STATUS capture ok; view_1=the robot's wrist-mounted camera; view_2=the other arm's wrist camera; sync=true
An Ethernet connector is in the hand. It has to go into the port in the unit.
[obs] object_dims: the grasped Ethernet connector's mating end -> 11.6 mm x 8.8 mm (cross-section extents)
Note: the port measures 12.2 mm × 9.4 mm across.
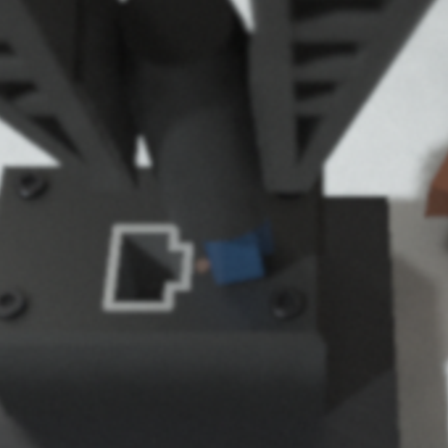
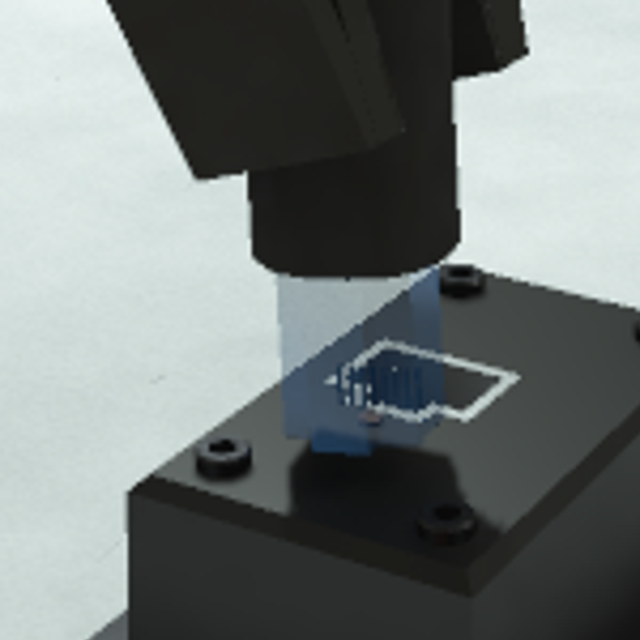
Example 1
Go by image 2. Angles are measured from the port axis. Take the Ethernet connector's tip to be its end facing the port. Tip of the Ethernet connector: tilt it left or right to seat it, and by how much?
Left by 4°
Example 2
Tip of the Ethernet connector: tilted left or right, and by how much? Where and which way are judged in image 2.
Right by 4°
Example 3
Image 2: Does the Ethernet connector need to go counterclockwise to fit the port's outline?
No
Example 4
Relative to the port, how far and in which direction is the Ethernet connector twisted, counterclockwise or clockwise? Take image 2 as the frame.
It's twisted 11° counterclockwise.
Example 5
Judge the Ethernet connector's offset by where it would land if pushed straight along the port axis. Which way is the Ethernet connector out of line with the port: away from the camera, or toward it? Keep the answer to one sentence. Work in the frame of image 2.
It is out of line toward the camera.
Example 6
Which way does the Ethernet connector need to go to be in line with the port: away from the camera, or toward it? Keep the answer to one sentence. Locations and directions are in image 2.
It needs to go away from the camera.
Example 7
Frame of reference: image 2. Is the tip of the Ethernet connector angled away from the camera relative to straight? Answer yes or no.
no
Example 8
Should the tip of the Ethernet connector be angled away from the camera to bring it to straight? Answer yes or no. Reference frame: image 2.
yes
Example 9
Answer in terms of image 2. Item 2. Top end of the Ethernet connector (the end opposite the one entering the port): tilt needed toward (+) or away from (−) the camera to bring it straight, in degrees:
6°
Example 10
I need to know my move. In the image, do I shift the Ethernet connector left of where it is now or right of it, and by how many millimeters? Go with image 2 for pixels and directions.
Right of it, 4.8 mm
